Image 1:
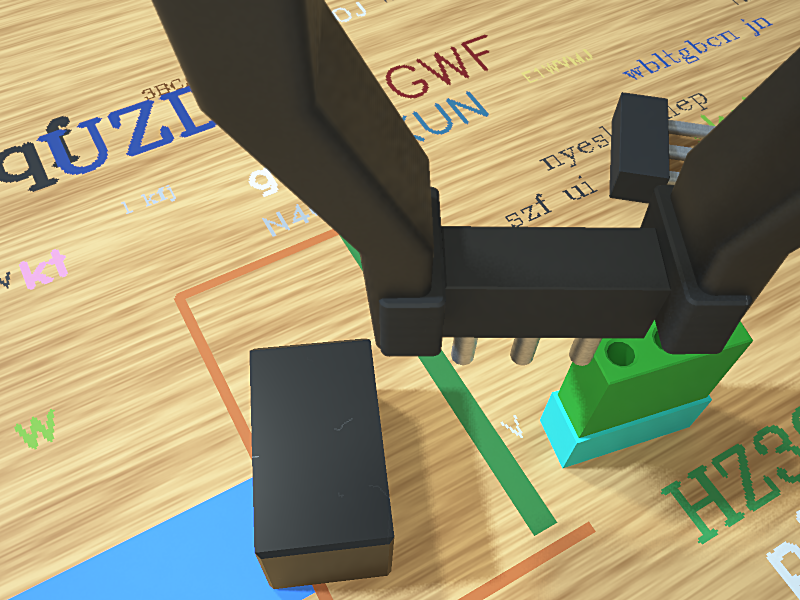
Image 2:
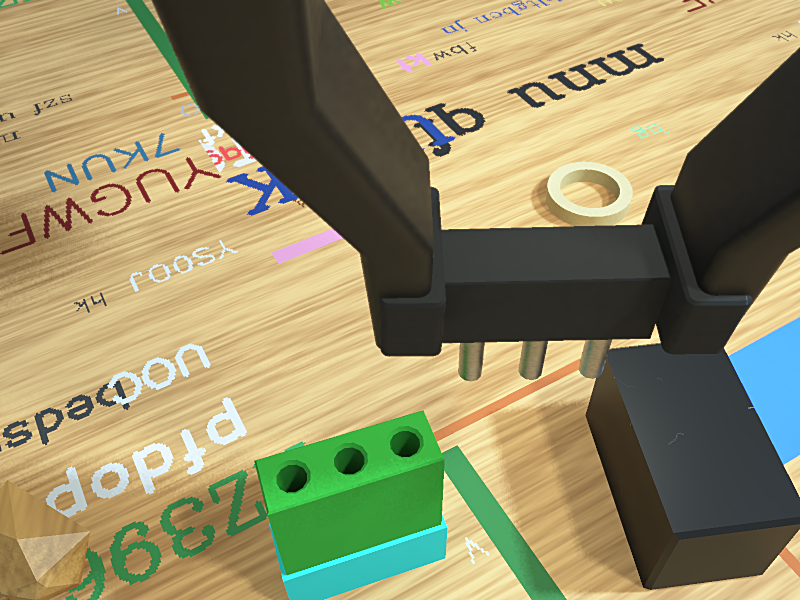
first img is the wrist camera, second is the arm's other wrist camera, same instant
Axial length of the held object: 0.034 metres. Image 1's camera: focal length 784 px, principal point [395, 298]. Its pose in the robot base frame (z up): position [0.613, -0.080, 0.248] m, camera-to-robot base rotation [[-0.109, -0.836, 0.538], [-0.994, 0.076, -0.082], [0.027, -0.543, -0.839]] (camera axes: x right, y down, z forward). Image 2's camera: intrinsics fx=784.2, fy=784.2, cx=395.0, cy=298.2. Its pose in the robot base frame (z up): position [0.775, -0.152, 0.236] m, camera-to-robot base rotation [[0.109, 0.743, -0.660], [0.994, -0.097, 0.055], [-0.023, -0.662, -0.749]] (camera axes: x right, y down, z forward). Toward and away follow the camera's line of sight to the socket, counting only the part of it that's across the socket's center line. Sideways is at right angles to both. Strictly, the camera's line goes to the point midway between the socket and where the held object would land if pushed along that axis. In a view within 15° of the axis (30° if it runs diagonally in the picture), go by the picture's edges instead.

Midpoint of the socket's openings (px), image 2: [349, 459]
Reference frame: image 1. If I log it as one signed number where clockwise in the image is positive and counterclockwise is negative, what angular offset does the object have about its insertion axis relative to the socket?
18.0°
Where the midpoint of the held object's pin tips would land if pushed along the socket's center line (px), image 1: [511, 384]
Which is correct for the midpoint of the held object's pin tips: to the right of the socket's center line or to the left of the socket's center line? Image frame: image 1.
Left
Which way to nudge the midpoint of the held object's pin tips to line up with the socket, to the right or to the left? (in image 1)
Right
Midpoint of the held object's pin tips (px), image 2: [530, 370]
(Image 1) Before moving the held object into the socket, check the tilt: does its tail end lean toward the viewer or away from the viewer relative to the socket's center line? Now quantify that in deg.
0.4° away
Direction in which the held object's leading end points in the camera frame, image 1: [-0.03, 0.55, 0.83]
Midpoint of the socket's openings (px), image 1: [669, 338]
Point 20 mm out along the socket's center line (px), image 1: [700, 289]
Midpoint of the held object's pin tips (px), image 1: [521, 355]
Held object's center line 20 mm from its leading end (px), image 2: [542, 305]
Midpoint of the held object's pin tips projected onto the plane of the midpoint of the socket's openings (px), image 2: [523, 406]
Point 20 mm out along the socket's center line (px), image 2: [341, 403]
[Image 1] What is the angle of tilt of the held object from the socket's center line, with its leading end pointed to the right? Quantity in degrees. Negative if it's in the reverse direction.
+0.3
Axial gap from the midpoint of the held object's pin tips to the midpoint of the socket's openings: 12.9 mm
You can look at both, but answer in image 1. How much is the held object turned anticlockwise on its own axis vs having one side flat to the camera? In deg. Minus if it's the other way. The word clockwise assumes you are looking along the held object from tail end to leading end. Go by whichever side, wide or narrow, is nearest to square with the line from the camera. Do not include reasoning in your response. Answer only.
+21.2
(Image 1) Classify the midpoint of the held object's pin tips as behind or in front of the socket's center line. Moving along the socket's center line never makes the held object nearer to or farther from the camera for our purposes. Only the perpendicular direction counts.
In front
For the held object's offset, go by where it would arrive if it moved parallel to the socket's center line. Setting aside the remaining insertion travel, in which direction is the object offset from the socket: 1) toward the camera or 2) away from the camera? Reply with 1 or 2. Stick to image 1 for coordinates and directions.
1
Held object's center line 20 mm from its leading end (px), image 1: [539, 301]
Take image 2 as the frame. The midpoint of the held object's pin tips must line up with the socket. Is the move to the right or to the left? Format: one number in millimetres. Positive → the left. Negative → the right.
+35.7
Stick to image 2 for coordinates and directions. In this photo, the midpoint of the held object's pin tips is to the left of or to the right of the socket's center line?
Right
